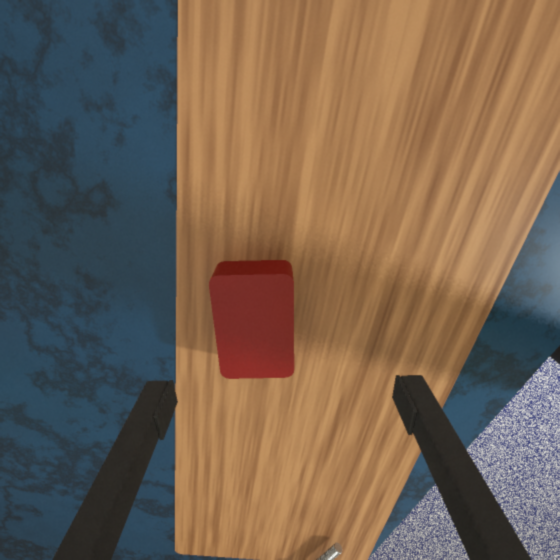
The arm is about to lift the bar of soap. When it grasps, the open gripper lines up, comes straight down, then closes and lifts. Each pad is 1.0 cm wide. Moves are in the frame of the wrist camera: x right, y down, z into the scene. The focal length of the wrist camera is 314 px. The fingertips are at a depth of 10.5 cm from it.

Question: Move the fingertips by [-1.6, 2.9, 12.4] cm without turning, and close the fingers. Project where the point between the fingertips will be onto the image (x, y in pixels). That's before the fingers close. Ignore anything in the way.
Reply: [259, 368]

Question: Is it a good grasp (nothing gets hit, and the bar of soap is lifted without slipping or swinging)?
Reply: No.

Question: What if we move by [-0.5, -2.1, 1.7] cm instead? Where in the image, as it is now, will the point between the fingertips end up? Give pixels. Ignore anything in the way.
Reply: [271, 320]

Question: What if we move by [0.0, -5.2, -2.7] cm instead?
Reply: [286, 215]

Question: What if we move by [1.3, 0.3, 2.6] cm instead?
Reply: [313, 375]

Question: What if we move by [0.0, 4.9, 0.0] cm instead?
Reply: [284, 533]
